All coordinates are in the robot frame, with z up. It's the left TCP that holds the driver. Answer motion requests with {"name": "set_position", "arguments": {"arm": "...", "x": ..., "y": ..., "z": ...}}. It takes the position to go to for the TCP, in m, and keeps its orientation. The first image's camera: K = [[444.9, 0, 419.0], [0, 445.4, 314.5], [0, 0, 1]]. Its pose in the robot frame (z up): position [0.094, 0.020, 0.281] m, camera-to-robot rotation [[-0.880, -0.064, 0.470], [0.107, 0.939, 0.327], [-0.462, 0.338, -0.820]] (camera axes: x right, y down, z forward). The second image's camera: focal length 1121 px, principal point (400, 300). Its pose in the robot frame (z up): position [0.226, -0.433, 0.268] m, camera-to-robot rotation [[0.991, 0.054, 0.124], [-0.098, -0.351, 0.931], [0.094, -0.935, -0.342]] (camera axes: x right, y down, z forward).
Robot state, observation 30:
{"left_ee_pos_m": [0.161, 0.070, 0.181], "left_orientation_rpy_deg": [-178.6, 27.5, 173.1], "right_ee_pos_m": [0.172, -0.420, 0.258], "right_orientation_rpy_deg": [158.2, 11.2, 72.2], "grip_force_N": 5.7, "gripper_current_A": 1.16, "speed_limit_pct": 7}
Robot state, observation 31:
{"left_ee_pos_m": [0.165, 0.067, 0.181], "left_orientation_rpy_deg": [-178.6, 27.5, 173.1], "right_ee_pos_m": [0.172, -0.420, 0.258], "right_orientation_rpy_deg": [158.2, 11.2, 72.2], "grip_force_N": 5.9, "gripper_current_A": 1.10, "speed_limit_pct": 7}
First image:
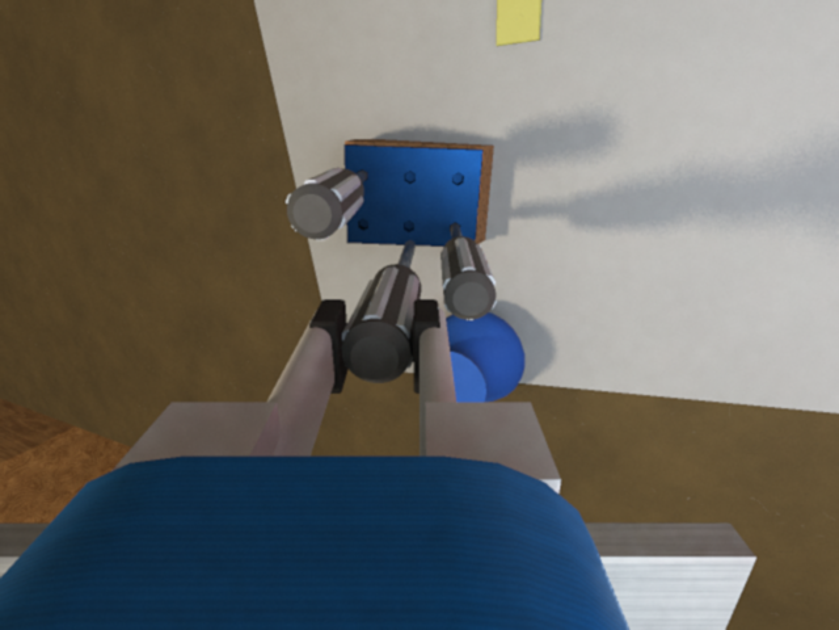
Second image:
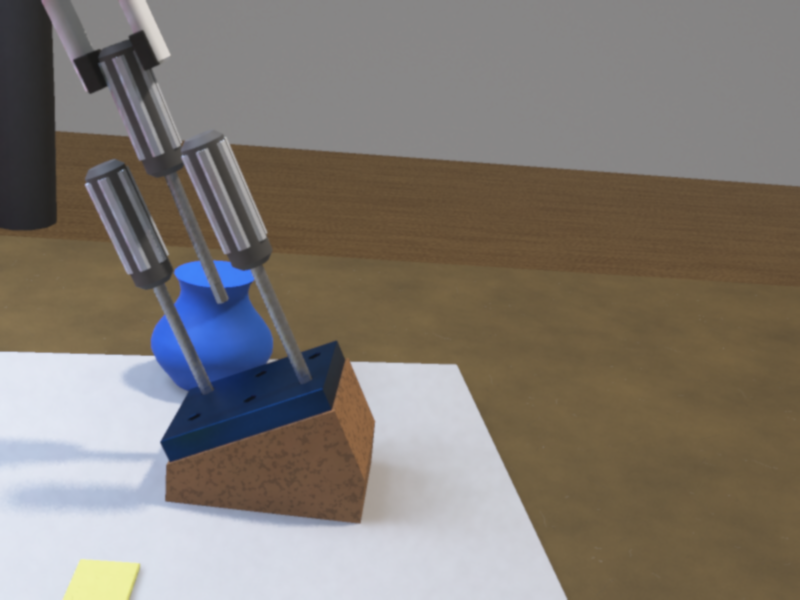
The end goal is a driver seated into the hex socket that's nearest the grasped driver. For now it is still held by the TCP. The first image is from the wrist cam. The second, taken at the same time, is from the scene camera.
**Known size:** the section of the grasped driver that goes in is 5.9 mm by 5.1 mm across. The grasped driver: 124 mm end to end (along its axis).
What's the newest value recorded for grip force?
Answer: 5.9 N
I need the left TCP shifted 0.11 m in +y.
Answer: {"name": "set_position", "arguments": {"arm": "left", "x": 0.165, "y": 0.177, "z": 0.181}}
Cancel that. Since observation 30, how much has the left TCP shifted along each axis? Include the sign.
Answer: [0.004, -0.003, 0.000]
